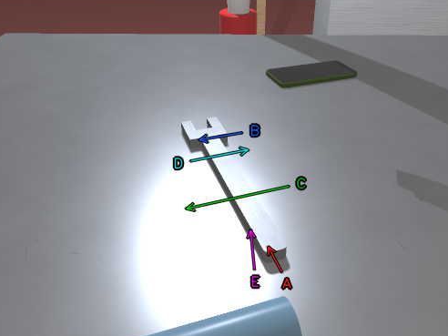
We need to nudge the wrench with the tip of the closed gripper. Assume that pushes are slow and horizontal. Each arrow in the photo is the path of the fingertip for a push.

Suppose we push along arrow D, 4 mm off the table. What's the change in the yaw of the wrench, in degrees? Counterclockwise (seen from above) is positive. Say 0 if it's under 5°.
-27

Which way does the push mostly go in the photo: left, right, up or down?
right
